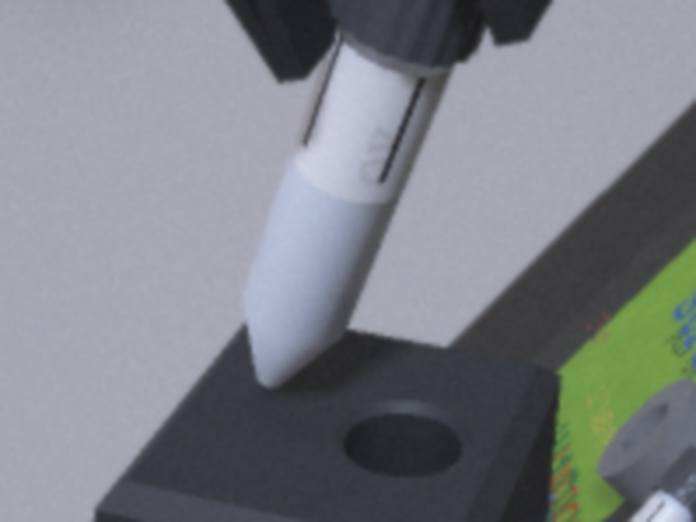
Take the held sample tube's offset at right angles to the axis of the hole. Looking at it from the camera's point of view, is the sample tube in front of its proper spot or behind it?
behind
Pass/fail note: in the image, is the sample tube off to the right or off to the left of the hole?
Off to the left
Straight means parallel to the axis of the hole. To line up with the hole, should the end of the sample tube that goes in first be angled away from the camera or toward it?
toward
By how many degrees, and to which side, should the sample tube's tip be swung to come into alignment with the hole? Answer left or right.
16.0 degrees, right
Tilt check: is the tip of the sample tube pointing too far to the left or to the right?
left
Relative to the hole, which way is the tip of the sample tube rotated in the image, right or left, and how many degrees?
Left, 16.0 degrees
